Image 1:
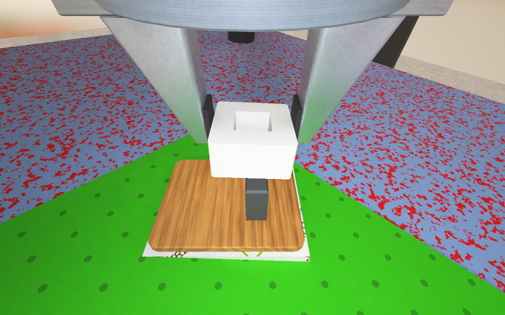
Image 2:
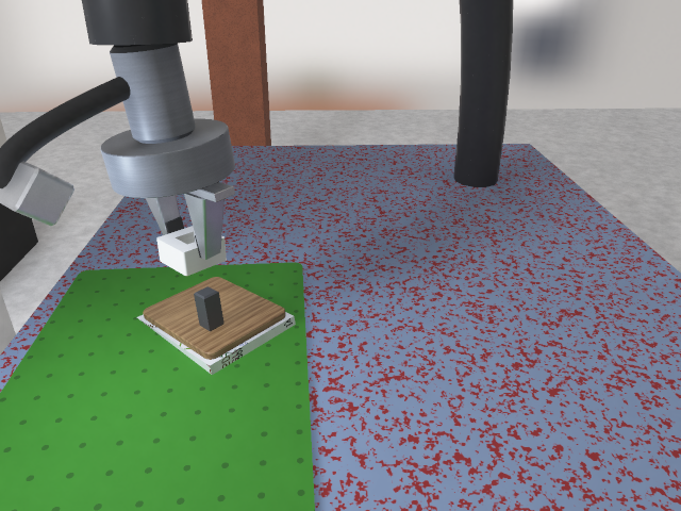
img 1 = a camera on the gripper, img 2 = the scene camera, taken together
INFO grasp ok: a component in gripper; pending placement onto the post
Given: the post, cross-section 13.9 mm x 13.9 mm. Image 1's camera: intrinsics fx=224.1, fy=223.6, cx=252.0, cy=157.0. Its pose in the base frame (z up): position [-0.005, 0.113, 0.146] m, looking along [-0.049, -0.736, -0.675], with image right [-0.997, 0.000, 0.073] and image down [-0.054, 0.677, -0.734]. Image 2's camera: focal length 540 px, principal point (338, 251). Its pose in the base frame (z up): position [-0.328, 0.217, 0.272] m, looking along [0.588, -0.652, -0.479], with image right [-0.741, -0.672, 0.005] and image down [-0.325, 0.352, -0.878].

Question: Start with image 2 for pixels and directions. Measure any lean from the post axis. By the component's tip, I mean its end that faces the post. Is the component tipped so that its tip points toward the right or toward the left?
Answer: Its tip points toward the left.
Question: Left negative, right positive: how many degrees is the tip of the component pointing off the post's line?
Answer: -3°
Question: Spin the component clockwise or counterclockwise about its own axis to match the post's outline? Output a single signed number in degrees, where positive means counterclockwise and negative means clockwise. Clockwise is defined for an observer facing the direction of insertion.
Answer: 0
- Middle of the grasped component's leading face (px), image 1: (251, 153)
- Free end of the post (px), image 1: (256, 182)
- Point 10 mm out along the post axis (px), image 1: (256, 171)
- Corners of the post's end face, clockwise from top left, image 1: (247, 175), (265, 175), (266, 190), (247, 190)
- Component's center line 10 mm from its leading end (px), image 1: (252, 137)
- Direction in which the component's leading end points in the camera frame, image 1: [-0.05, 0.76, 0.64]
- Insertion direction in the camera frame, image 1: [0.00, 0.74, 0.68]
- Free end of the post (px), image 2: (206, 291)
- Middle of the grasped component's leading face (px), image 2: (193, 260)
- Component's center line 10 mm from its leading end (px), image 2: (192, 248)
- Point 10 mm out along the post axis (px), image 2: (204, 280)
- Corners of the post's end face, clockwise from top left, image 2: (195, 292), (207, 286), (216, 290), (204, 296)
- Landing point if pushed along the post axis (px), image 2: (199, 292)
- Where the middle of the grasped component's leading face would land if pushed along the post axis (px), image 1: (251, 188)
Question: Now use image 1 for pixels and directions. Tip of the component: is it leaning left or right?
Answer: Left.
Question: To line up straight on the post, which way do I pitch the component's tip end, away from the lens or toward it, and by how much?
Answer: Away from the lens, 2°
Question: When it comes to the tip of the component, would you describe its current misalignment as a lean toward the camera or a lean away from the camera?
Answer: Toward
